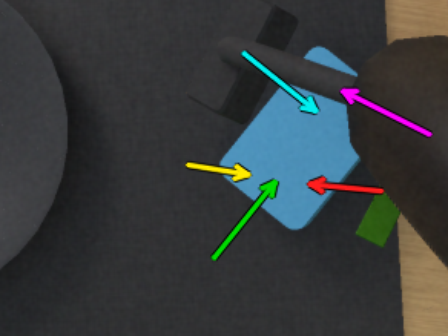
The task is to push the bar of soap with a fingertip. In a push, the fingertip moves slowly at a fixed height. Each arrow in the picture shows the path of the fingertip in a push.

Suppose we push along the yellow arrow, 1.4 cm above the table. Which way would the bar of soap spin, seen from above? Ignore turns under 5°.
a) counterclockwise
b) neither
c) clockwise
a
